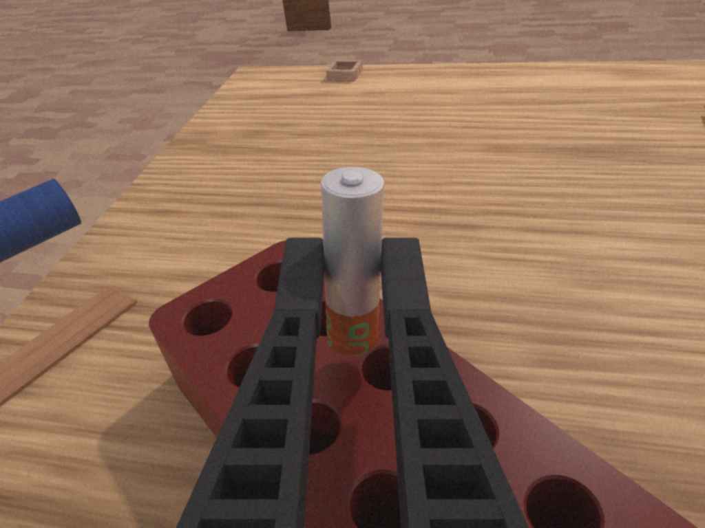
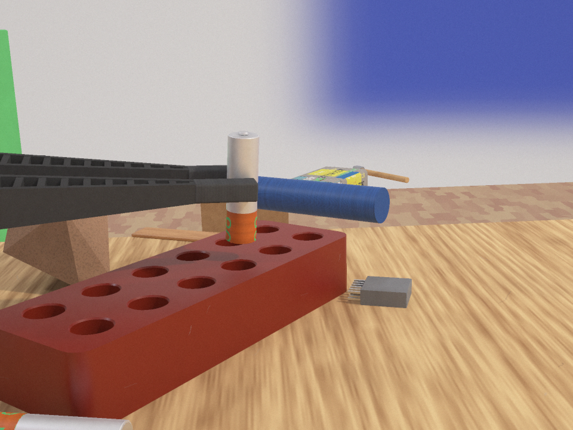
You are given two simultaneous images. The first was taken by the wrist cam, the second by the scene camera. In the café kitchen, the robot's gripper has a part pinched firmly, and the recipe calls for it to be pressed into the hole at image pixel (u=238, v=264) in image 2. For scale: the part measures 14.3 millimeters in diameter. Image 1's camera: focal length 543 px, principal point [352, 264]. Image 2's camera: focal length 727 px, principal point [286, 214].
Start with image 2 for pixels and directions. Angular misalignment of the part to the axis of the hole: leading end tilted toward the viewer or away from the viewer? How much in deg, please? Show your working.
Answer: If it were straight, the part would be seen about 74° from end-on
It's seen about 70° from end-on
Its top leans 74 - 70 = 4° toward the viewer, so its leading end points away from the viewer
=> 4° away
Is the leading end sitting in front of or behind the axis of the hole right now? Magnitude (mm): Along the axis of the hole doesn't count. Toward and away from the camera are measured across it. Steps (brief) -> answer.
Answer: Image 2: leading end at [240, 239], hole at [238, 264]
Image 1: leading end at [352, 338], hole at [388, 366]
Let g be the gap along the axis, d the offset away from image 2's camera, and s the offset to the right in image 2
s ≈ 1.7 mm
In image 2 it looks 11.9 mm out along the axis: 0.95 g + 0.3 d = 11.9
In image 1 it looks -9.6 mm across the axis (right is positive): -0.98 d + 0.17 s = -9.6
Solving: g = 9.3 mm, d = 10.1 mm
=> 10.1 mm behind
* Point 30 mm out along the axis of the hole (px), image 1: [383, 290]
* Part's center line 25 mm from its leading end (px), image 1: [352, 267]
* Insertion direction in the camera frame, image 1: [0.09, 0.76, 0.64]
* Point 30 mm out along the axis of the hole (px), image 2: [235, 201]
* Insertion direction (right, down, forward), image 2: [0.03, 0.97, 0.24]
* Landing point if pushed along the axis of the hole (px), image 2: [241, 258]
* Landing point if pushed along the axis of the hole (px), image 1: [355, 359]
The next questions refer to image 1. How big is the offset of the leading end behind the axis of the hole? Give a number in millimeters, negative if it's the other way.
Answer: +3.8
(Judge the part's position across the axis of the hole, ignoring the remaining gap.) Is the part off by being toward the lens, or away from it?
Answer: Away from the lens, 3.8 mm.
